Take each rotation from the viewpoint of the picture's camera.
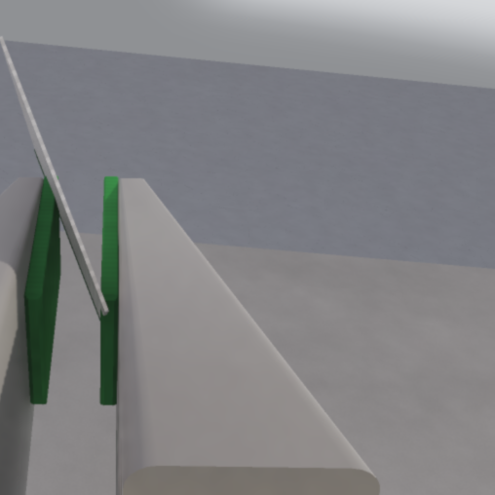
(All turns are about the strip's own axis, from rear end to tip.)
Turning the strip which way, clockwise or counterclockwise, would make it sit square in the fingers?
Clockwise
